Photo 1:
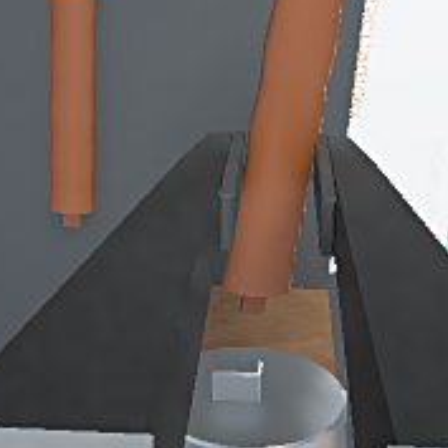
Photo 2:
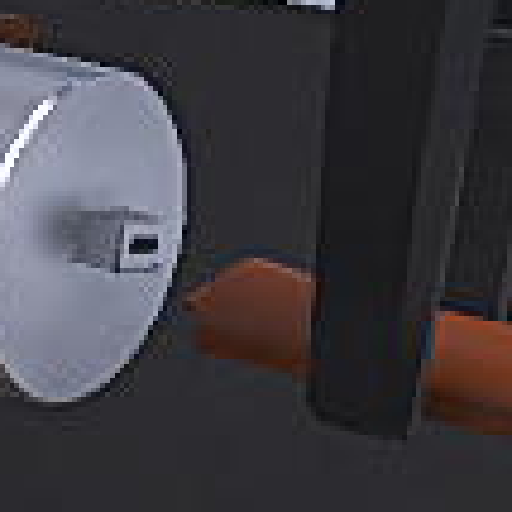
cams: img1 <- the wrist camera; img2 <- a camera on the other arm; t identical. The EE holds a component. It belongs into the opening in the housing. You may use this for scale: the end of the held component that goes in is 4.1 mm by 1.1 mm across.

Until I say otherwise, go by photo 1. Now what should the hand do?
Tilt the component's tail end 8° to the left, pivoting on its tip. Roll it 25° clockwise, as seen from its tail end. Shift the component 2 mm to the left and 3 mm nearer to the camera. Then push it straight in.
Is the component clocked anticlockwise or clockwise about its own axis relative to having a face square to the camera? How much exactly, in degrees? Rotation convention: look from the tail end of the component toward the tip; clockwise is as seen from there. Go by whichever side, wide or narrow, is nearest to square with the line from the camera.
Unclear from this view: probably between 16° anticlockwise and 64° anticlockwise. A closer look or another angle would help.
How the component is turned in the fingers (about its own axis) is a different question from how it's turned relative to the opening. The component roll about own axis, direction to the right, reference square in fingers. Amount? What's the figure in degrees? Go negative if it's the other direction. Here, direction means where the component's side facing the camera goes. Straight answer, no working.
25
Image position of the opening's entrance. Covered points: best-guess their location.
(236, 365)
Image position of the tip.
(251, 312)
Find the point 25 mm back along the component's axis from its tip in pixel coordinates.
(277, 172)
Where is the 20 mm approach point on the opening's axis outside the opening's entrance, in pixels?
(239, 251)
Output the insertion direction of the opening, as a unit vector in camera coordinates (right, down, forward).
[-0.03, 0.99, 0.15]
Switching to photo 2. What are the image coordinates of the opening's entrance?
(143, 245)
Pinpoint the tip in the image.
(196, 296)
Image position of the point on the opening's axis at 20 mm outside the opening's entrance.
(321, 289)
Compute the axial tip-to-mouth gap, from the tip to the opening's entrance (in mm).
8 mm
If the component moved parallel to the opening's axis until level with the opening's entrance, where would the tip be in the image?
(126, 278)
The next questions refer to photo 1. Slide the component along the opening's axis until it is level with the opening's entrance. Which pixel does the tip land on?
(250, 356)
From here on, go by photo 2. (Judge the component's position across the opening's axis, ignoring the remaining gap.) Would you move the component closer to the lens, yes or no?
No
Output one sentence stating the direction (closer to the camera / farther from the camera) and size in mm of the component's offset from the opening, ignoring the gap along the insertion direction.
The component is 1 mm closer to the camera.
